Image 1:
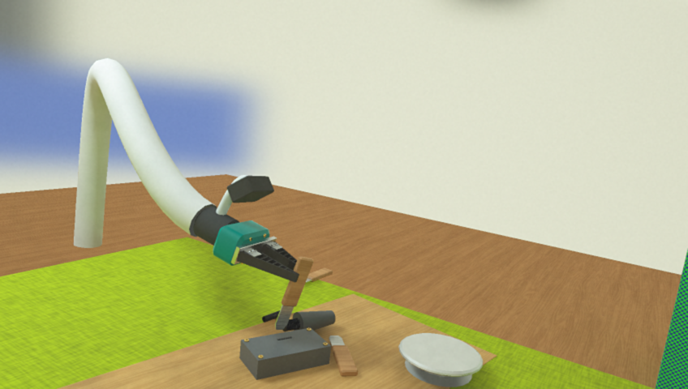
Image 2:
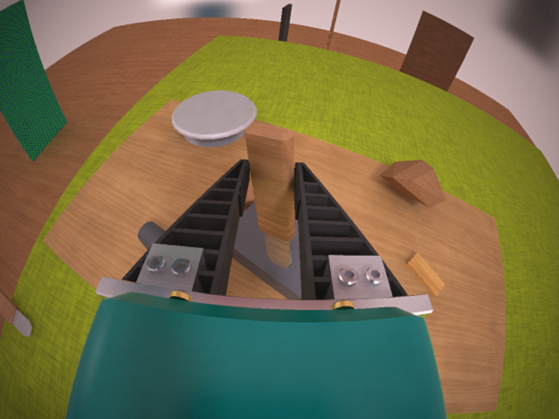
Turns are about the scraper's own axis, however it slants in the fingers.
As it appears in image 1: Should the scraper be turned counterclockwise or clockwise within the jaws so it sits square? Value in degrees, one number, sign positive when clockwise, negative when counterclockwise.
-30
